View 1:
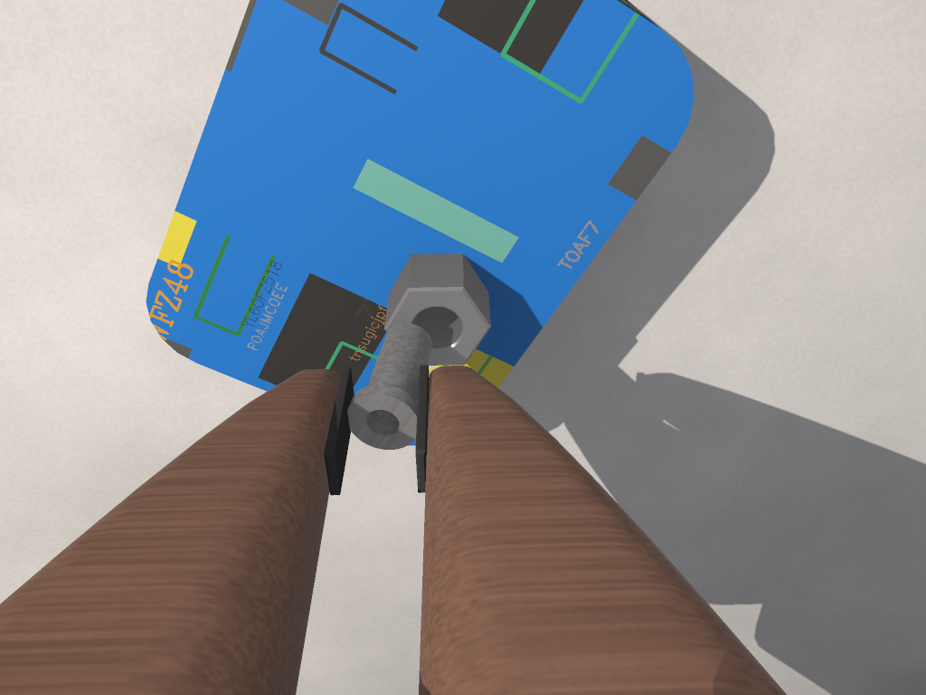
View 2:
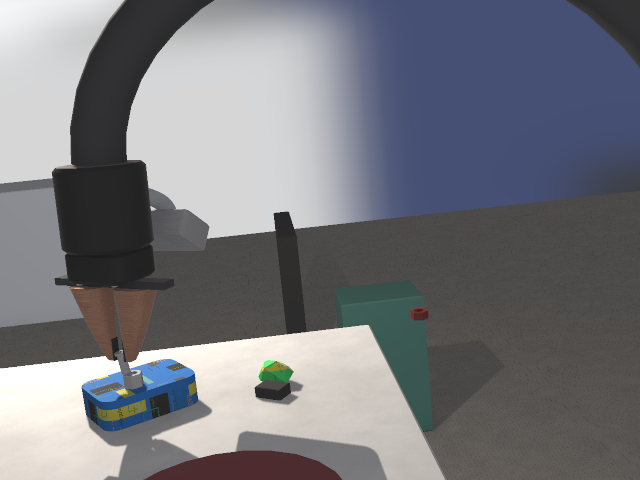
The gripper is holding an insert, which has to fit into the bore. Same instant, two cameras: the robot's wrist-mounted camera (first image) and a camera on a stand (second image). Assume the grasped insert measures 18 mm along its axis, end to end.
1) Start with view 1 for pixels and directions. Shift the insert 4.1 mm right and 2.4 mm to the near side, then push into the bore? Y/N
No. Tilt the insert's tail end 8° right and 2° to the near side, pivoting on its tip. Then make that move, and guide it straight in.

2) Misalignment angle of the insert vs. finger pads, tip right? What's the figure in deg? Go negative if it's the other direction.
9
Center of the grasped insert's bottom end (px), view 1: (409, 343)
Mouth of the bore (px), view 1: (437, 329)
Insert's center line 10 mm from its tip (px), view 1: (395, 384)
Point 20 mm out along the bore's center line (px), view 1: (434, 415)
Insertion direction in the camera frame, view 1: [-0.01, -0.57, 0.82]
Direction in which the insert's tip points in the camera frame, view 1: [0.13, -0.58, 0.80]
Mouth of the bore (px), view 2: (132, 373)
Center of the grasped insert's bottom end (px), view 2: (126, 372)
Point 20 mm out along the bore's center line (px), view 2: (128, 349)
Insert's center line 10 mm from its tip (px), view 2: (122, 361)
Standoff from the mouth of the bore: 0.7 mm
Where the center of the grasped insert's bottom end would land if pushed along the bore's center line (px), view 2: (126, 373)
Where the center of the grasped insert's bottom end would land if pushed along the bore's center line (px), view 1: (409, 340)

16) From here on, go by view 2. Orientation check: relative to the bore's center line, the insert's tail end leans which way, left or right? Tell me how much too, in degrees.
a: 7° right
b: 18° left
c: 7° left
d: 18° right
c

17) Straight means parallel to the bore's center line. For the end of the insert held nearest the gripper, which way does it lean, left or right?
left
